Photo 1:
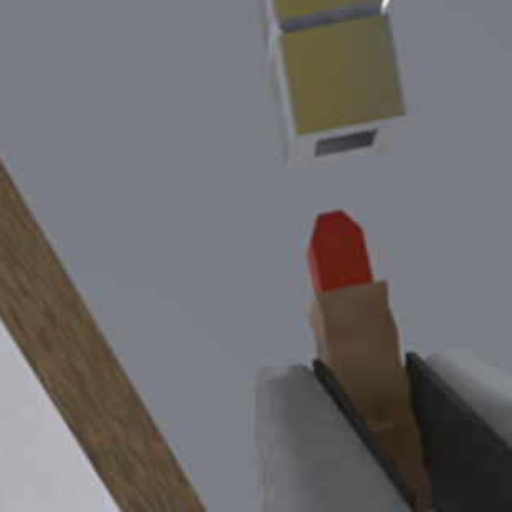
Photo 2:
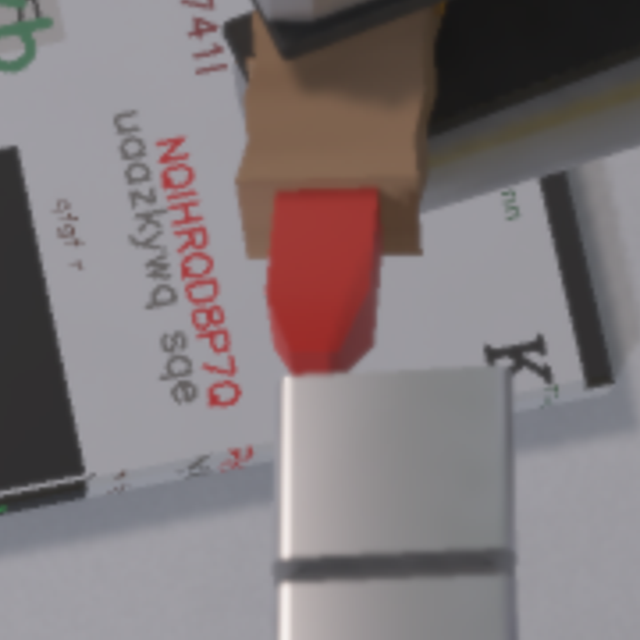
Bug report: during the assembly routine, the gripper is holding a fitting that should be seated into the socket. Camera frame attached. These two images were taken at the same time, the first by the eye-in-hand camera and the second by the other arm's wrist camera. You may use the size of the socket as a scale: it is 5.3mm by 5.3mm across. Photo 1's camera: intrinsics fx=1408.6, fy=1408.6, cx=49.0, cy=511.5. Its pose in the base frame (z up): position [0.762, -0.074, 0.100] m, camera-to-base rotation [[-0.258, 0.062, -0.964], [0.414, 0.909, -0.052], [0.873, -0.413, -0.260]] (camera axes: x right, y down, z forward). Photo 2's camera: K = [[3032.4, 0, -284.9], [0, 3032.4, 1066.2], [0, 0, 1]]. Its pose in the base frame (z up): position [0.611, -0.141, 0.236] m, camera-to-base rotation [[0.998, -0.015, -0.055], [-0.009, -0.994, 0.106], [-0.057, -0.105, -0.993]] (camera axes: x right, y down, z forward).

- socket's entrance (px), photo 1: [345, 143]
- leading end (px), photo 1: [328, 215]
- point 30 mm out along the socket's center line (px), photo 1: [404, 480]
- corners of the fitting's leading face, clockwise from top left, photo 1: [317, 214], [341, 209], [339, 217], [315, 222]
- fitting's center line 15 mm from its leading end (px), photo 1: [362, 376]
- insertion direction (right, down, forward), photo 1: [-0.16, -0.99, 0.05]
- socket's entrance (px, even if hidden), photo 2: [393, 435]
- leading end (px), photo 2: [315, 365]
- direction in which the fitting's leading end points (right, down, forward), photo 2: [-0.14, 0.94, -0.31]
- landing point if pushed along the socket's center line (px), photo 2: [315, 464]
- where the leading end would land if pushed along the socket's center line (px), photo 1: [318, 158]

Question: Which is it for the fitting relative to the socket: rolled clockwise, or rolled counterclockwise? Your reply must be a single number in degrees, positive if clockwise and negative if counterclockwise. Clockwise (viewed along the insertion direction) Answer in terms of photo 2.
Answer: 2

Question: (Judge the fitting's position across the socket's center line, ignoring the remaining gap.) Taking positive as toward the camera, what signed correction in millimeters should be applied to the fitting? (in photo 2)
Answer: +2 mm

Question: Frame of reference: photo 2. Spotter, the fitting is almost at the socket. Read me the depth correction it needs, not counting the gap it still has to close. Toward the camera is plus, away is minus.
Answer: +2 mm

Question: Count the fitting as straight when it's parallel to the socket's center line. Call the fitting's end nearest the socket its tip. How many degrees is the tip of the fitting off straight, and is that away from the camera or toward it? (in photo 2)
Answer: 2°, away from the camera

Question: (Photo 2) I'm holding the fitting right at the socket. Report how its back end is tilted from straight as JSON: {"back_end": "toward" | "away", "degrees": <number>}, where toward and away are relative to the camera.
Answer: {"back_end": "toward", "degrees": 2}

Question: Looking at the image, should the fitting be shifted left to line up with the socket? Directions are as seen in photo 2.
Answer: No

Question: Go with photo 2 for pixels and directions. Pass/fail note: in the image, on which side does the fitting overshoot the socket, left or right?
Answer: Left

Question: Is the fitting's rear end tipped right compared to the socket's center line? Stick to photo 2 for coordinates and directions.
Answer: yes
